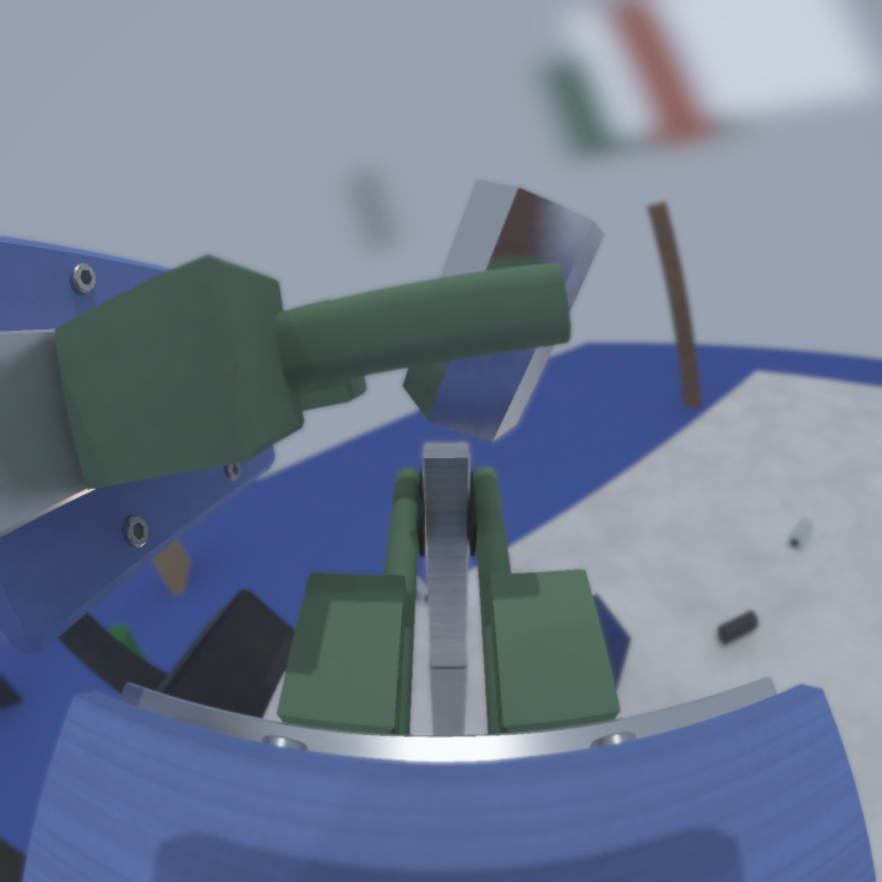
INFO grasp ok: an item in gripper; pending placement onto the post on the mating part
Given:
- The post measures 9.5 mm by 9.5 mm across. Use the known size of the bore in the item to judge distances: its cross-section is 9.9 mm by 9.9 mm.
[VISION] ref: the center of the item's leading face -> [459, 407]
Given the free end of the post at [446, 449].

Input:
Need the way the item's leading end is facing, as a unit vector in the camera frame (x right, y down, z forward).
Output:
[-0.33, 0.81, 0.49]

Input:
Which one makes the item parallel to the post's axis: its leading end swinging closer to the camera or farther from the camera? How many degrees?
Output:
closer, 13°

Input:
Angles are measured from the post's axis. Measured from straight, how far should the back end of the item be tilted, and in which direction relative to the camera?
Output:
13°, away from the camera

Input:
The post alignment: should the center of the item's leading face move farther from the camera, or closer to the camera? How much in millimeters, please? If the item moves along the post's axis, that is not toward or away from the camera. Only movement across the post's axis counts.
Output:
farther, 15.0 mm

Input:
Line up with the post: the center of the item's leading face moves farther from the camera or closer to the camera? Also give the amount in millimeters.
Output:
farther, 15.0 mm

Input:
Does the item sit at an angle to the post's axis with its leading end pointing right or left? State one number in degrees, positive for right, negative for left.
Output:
-20

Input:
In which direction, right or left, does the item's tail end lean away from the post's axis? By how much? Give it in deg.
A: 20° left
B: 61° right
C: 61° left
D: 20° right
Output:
D

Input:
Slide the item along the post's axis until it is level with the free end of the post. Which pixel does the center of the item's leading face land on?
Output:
[460, 478]

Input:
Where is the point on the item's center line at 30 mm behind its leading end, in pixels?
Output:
[532, 230]

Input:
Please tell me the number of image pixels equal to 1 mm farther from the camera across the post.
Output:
1.6

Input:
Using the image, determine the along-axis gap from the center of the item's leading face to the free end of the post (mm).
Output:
12.6 mm
